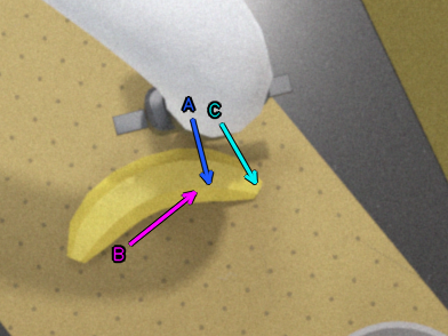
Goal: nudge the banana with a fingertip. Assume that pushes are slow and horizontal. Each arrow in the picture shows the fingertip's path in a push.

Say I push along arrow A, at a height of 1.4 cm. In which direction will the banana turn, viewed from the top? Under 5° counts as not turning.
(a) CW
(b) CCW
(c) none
a
